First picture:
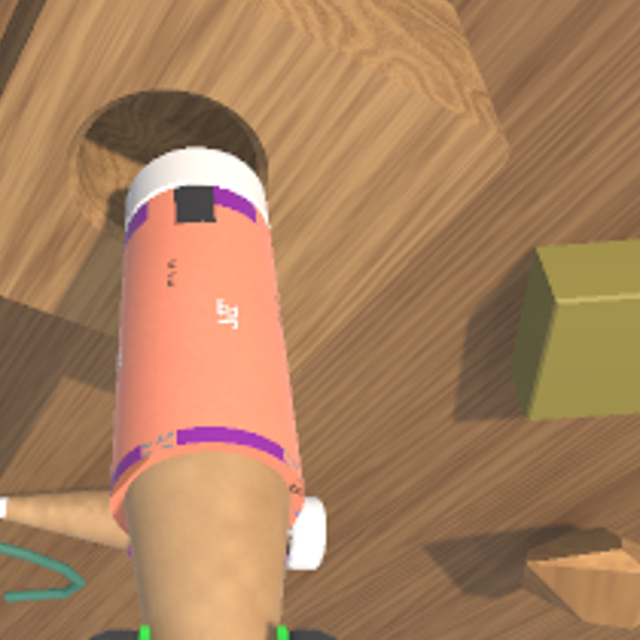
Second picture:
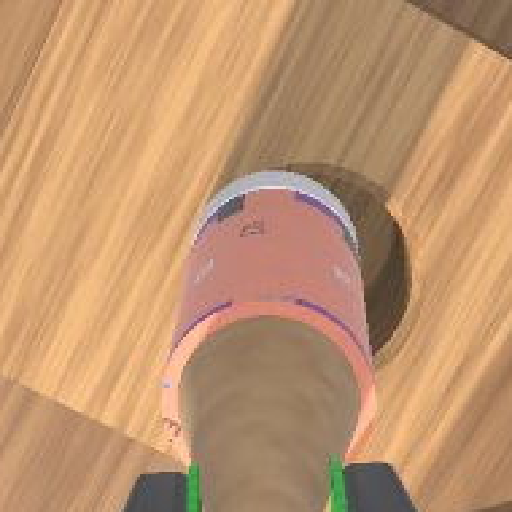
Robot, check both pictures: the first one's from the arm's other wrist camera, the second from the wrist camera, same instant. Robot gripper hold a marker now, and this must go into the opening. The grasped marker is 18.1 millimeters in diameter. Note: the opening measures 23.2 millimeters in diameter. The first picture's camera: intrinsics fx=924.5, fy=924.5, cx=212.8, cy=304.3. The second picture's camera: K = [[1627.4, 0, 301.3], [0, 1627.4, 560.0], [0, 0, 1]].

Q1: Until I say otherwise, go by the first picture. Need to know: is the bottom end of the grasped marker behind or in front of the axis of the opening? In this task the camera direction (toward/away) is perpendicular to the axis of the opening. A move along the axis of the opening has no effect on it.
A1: Behind

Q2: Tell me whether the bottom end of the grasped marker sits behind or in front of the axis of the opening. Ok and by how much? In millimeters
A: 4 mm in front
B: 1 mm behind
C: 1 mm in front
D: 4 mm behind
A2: D

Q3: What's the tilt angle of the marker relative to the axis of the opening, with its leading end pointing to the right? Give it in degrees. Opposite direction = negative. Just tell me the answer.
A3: -1

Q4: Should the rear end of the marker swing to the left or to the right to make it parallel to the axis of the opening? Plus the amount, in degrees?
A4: 1° left

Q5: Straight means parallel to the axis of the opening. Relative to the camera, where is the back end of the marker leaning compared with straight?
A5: Toward the camera

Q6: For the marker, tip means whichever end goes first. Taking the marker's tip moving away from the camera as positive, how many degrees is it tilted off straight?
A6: 3°
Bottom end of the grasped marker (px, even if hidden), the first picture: x=196, y=202
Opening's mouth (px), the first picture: x=167, y=177
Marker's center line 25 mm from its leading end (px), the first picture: x=201, y=337
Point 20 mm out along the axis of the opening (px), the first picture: x=163, y=287
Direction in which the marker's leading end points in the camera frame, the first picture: [-0.04, -0.68, 0.74]
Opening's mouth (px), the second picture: x=309, y=281
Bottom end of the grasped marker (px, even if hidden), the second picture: x=275, y=251
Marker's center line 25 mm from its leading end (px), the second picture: x=272, y=322
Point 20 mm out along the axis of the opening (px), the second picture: x=315, y=328
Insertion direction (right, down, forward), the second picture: [-0.02, -0.39, 0.92]
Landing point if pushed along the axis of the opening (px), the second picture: x=275, y=249
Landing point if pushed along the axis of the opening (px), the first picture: x=196, y=199
